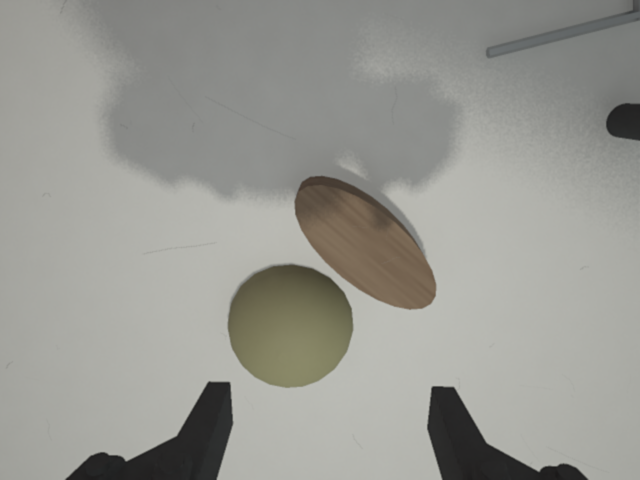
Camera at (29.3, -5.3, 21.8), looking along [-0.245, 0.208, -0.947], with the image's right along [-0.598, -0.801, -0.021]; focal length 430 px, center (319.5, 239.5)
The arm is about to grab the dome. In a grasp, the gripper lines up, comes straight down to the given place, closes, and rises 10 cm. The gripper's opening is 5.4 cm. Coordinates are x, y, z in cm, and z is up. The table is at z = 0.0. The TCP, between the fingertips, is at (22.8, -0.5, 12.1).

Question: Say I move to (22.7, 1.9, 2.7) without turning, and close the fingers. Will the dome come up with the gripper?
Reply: No.
